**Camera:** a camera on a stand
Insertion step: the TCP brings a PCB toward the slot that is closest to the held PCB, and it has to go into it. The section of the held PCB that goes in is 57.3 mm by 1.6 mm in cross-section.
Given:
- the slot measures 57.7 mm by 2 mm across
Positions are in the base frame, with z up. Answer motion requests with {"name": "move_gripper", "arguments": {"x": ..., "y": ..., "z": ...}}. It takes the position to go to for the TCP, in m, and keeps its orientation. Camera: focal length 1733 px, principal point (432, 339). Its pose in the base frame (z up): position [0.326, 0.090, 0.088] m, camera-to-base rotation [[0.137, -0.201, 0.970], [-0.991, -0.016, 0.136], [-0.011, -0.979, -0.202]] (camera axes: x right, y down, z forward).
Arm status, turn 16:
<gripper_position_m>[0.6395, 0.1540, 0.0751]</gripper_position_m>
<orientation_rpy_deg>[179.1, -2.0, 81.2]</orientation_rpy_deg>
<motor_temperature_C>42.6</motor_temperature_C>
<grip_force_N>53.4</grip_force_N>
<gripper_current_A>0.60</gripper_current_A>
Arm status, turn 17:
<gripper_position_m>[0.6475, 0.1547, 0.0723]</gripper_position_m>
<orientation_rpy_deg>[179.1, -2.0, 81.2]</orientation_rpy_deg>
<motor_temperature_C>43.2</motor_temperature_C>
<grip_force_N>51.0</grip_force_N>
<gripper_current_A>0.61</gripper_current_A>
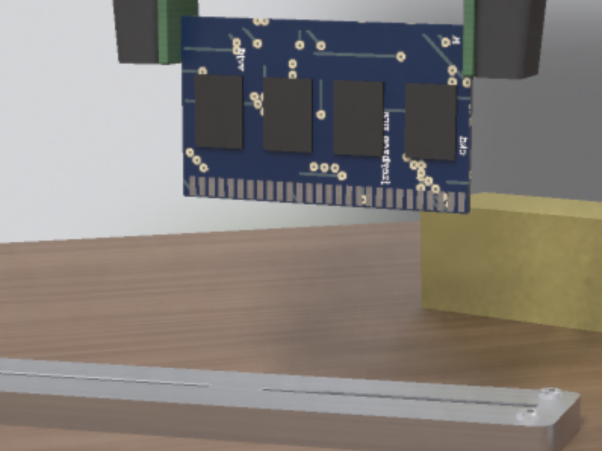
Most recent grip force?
51.0 N
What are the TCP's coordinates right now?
[0.6475, 0.1547, 0.0723]
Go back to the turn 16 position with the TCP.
{"name": "move_gripper", "arguments": {"x": 0.6395, "y": 0.1540, "z": 0.0751}}
